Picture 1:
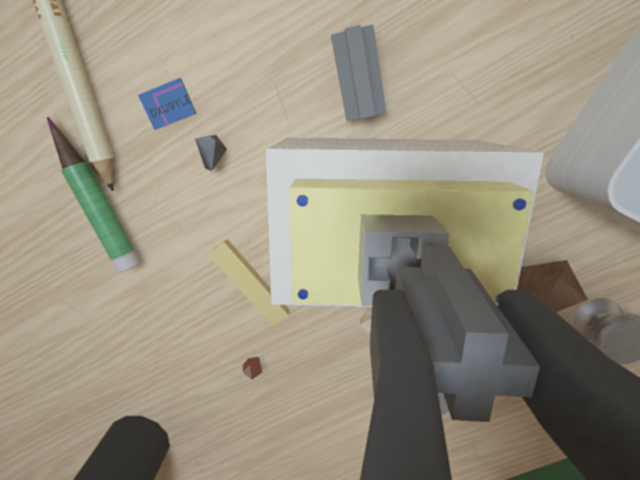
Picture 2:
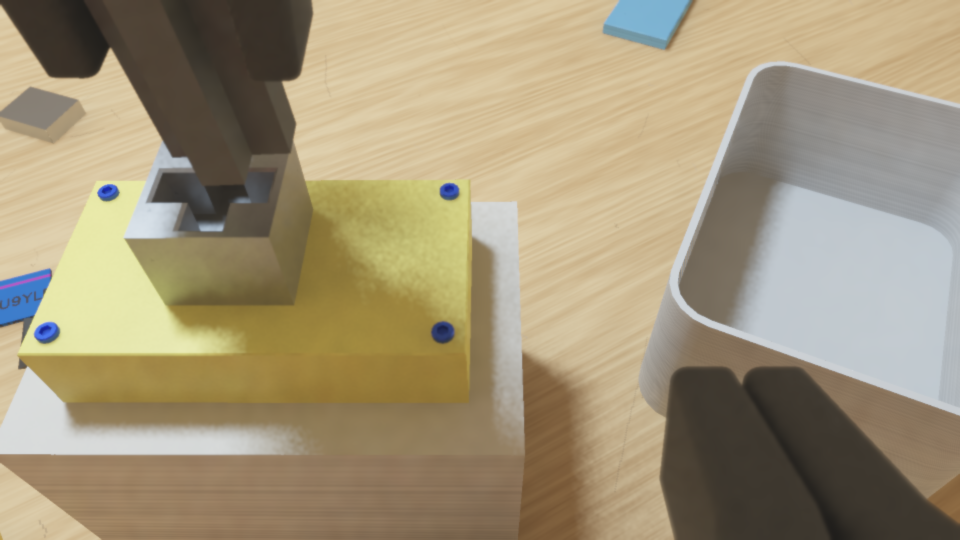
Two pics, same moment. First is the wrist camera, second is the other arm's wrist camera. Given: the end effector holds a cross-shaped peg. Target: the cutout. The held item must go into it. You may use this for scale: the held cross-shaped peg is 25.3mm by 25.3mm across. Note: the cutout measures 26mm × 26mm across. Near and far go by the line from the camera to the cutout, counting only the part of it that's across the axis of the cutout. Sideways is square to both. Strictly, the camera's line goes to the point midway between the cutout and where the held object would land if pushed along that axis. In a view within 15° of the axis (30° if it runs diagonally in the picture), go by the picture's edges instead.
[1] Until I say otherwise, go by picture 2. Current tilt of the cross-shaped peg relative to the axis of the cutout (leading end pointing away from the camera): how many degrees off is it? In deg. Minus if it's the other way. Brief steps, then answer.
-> If it were straight, the cross-shaped peg would be seen about 51° from end-on
It's seen about 49° from end-on
Its back end leans 51 - 49 = 2° closer to the camera, so its leading end points farther from the camera
Answer: 2

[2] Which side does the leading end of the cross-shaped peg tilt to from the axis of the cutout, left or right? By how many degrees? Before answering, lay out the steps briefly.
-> Leading end at [235, 140]
30 mm back along its center line: [181, 21]
If it were straight, that would be at [189, 16]
The difference has a component of 8.8 px left
At about 5.72 px/mm, that's 8.8 / 5.72 = 1.5 mm
Its back end leans asin(1.5 / 30) = 3° that way, so its leading end points right
Answer: Right, 3°

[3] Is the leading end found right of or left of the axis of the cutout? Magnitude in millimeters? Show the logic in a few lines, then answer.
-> Leading end at [235, 140], cutout at [212, 184]
Gap along the axis ≈ 11.4 mm
Pushed straight in, it lands at [249, 178]
Its miss has a component of 36.2 px right
Scale that way ≈ 4.6 px/mm
Offset = 36.2 / 4.6 = 7.9 mm
Answer: Right, 7.9 mm

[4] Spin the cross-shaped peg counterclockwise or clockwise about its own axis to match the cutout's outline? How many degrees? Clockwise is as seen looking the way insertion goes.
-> Clockwise, 1°

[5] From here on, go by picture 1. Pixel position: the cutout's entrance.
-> [403, 270]

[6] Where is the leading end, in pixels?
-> [432, 279]

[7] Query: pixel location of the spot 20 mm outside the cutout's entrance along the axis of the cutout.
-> [414, 295]

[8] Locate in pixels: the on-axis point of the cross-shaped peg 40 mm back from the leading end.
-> [465, 352]

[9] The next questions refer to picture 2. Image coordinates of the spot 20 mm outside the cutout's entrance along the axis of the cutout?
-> [183, 115]

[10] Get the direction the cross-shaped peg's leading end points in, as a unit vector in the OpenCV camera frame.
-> [0.05, 0.58, 0.82]

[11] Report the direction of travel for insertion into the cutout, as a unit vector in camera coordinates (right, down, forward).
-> [0.01, 0.61, 0.79]

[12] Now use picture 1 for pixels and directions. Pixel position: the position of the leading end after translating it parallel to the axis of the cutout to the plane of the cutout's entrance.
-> [424, 266]

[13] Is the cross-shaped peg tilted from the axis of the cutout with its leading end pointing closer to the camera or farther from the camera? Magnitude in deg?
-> Closer, 1°

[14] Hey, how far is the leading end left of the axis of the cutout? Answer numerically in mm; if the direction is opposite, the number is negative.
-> -7.8

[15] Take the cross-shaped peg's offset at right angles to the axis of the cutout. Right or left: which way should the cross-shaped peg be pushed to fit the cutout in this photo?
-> It should be pushed to the left.
